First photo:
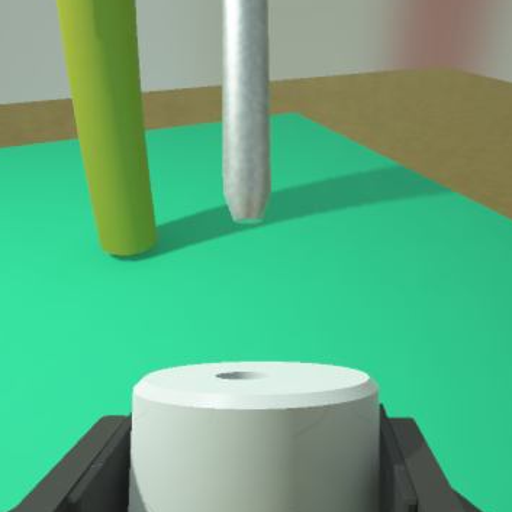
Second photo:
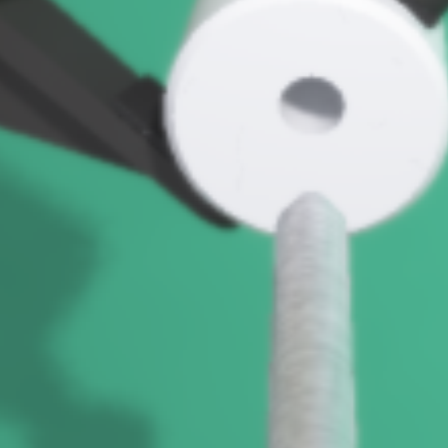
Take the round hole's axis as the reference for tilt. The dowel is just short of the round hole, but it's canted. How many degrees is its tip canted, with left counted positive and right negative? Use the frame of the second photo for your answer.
+2.6°
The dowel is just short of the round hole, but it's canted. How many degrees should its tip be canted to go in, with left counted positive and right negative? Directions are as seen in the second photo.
-2.6°
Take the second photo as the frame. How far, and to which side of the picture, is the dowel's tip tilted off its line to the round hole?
2.6° to the left
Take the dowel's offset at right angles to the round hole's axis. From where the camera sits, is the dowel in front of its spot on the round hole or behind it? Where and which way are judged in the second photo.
behind
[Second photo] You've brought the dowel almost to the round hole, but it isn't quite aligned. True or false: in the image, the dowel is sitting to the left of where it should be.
False
